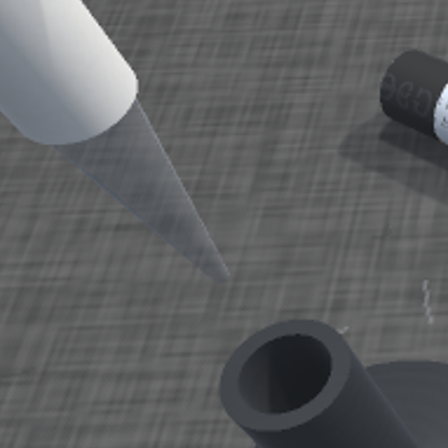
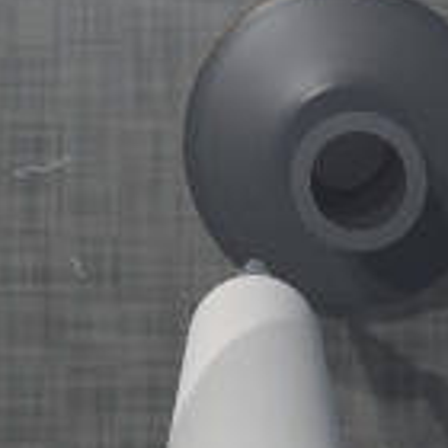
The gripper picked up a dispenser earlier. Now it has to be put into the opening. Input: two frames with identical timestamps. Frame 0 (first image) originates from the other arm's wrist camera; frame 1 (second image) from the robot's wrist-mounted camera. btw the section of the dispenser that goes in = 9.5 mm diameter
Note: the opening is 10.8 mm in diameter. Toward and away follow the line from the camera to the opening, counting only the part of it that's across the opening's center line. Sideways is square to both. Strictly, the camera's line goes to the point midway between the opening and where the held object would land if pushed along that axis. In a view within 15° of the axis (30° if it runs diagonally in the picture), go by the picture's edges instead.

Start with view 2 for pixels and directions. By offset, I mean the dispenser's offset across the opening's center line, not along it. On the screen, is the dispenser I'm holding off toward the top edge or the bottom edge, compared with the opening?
bottom

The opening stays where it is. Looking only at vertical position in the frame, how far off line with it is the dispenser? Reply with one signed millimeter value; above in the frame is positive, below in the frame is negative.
-8.7 mm

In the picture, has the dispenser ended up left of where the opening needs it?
Yes

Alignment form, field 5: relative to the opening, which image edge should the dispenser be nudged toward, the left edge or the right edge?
Right edge
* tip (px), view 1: (221, 276)
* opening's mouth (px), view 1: (285, 373)
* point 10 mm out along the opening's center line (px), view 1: (248, 329)
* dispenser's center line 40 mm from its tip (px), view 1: (26, 38)
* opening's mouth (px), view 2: (358, 180)
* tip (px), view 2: (254, 268)
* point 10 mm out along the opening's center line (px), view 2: (364, 195)
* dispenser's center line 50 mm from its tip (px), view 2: (254, 410)
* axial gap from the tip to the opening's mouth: 3.9 mm
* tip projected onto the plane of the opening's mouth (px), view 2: (255, 260)
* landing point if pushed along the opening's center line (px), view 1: (235, 294)

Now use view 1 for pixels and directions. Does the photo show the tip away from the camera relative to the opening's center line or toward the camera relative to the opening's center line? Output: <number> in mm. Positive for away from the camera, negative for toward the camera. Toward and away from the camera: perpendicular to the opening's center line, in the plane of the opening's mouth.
14.4

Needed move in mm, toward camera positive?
14.4 mm
